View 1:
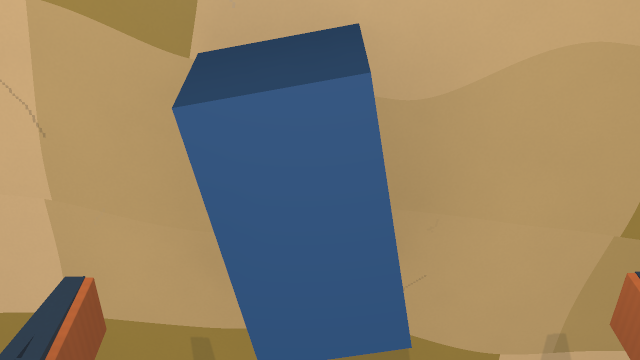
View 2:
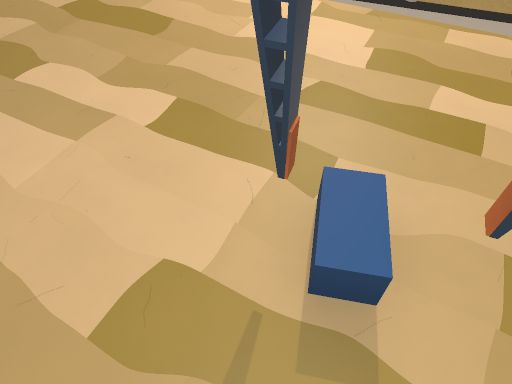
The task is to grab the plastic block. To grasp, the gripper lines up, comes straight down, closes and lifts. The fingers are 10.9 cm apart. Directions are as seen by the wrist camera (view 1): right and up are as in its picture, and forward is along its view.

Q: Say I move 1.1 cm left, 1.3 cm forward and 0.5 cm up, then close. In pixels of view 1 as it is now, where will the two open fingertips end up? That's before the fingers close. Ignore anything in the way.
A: [72, 270] and [542, 266]

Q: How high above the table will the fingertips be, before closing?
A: 4.2 cm

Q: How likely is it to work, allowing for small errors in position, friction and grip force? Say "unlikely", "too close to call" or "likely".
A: unlikely

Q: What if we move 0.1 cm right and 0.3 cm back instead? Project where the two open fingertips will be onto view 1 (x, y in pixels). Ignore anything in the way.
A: [100, 306] and [628, 301]

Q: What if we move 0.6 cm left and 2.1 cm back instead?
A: [21, 327] and [637, 321]

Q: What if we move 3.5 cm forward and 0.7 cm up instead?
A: [148, 251] and [553, 248]
